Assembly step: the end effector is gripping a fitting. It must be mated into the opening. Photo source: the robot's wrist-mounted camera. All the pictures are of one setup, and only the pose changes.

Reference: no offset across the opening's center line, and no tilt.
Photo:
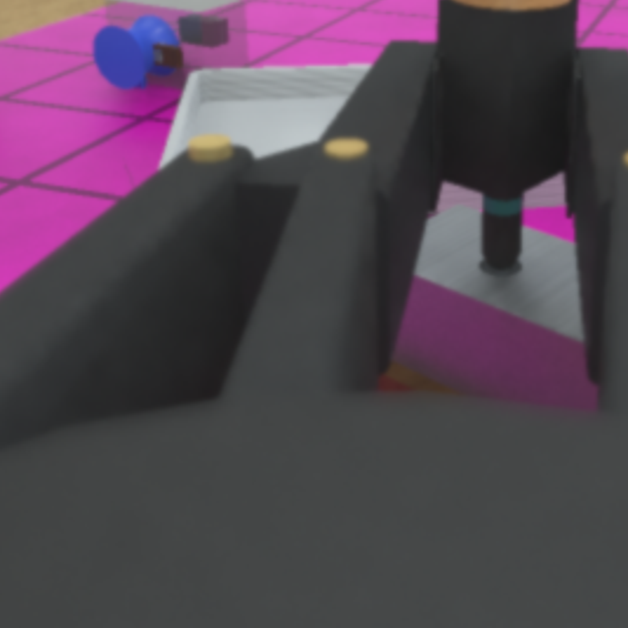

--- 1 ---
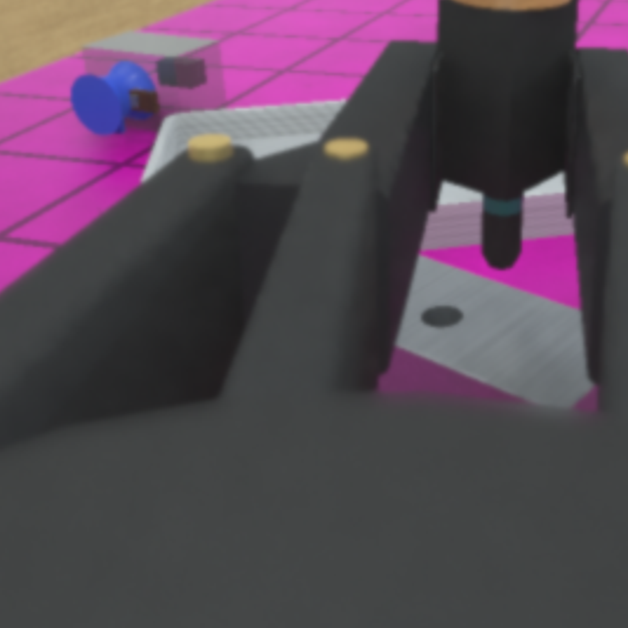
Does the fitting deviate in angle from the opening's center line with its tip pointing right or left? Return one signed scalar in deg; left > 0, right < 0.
+3
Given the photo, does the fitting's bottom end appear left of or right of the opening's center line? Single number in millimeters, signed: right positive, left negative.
+10.9
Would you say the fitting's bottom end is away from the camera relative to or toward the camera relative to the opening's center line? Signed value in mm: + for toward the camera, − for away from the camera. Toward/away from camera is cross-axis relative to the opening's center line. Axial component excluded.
+0.8

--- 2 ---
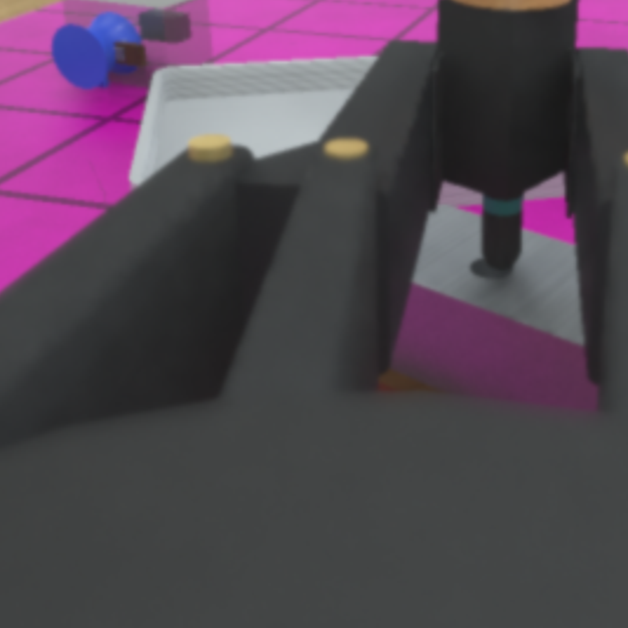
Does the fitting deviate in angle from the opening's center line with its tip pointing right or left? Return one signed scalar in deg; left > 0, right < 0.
0
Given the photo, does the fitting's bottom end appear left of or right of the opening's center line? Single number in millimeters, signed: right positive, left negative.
+1.6
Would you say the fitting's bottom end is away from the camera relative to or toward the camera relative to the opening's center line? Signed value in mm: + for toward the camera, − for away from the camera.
-1.2

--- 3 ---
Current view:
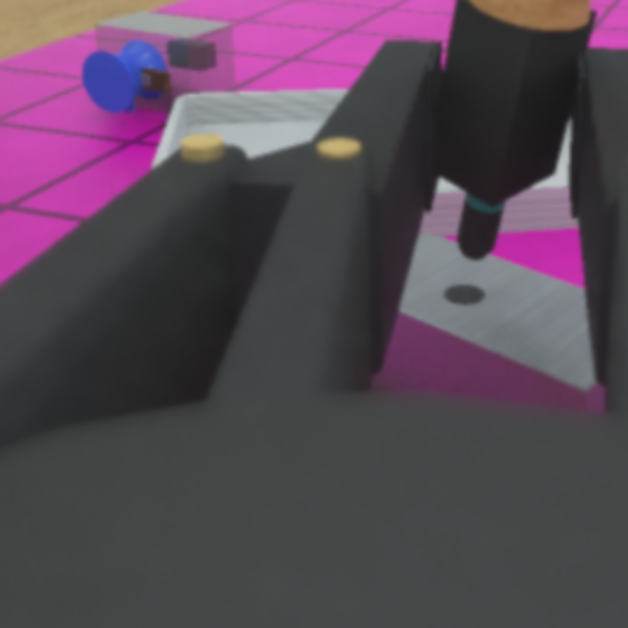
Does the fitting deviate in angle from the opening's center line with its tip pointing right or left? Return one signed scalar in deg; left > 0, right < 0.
+9
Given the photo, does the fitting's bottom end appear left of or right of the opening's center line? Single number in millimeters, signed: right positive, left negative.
+1.5
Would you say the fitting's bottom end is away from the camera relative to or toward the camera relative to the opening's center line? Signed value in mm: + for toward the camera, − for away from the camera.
+0.6

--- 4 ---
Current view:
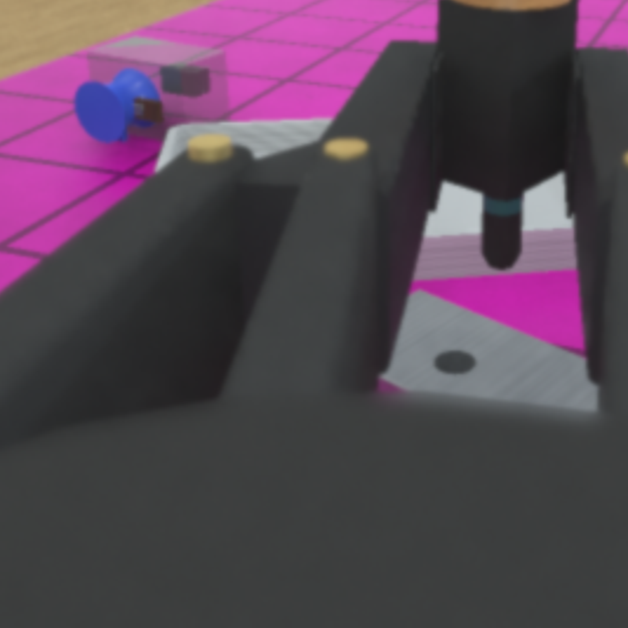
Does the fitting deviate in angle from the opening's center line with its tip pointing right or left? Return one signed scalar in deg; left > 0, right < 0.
0
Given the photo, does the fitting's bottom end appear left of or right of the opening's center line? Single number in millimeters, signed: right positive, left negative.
+7.9
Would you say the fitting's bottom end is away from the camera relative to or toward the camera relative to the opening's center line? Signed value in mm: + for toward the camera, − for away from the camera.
-1.9

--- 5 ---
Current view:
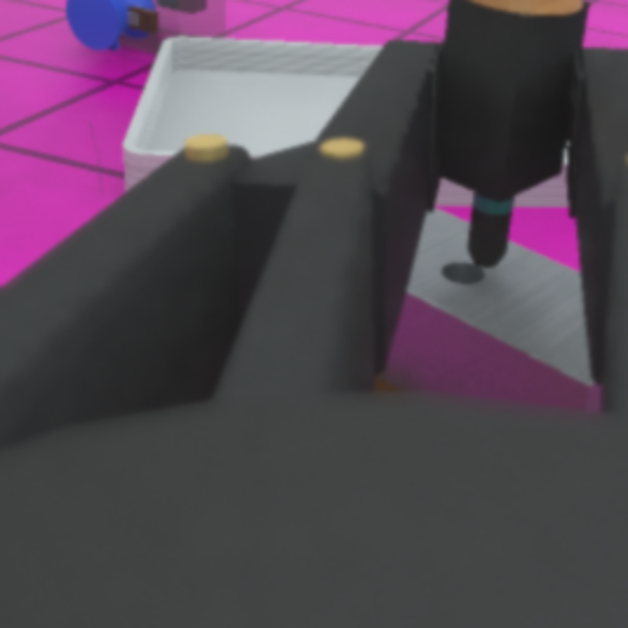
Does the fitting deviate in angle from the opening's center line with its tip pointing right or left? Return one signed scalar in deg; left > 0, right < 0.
+1
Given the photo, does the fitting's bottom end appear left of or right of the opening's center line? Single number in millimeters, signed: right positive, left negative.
+3.7
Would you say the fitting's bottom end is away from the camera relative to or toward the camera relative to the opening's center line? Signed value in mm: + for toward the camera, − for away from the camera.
-2.1

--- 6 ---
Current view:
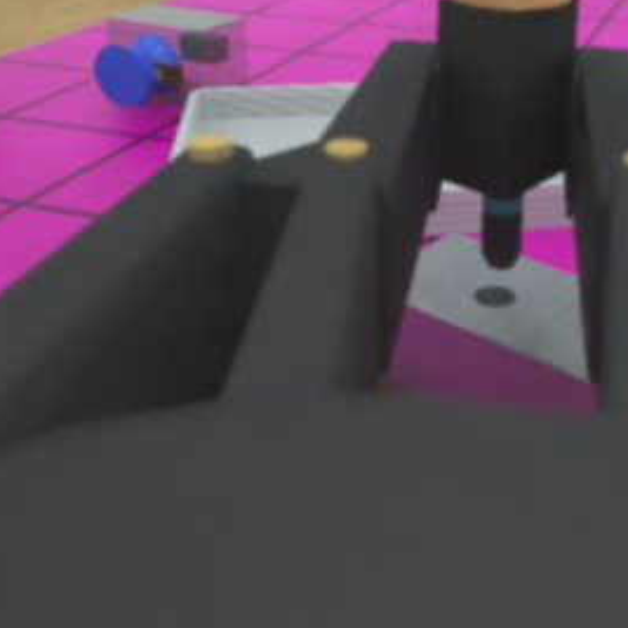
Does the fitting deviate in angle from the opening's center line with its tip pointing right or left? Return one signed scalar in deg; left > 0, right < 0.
0
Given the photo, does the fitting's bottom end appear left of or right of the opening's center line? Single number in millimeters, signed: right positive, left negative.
+0.8
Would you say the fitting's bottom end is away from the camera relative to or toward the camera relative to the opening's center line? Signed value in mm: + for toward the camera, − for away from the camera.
+1.2

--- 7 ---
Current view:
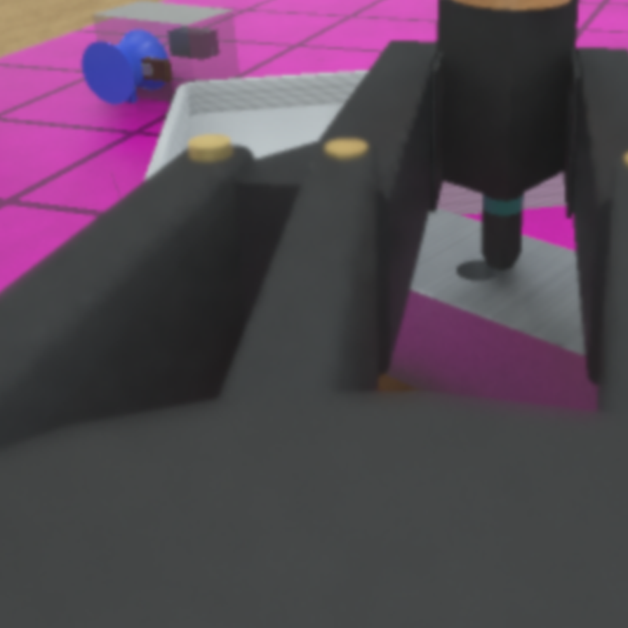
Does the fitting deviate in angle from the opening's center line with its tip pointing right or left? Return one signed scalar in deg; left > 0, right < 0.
+2
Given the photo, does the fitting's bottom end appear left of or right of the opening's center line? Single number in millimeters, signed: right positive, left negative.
+4.1
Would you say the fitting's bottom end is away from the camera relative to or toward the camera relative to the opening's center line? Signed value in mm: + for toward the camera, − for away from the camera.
-1.9
